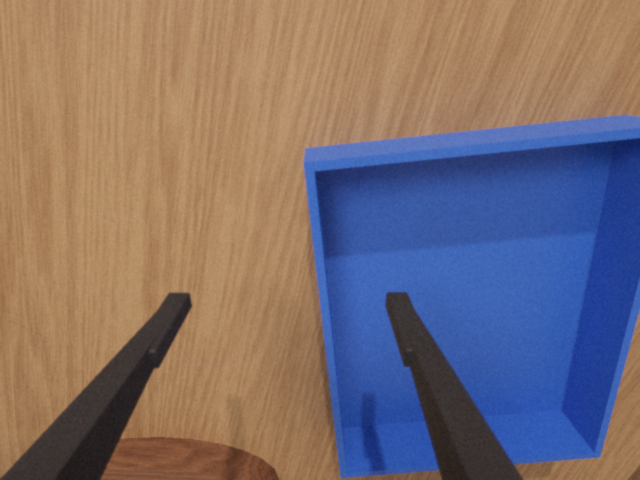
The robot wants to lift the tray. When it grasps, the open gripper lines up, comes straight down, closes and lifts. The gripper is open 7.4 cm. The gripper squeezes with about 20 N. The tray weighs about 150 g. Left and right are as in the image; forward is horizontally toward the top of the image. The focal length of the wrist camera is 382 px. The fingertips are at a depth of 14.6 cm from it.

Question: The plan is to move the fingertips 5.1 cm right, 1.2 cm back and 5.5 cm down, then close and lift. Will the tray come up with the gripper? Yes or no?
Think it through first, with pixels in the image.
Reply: Open fingertips: [322, 263] and [462, 263]
Their height above the table: 0.8 cm
Way in: a finger hits the tray at [318, 294].
Answer: No

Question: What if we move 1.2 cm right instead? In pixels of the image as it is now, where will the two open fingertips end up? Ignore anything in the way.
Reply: [223, 299] and [416, 298]

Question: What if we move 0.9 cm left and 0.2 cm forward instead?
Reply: [166, 296] and [361, 296]
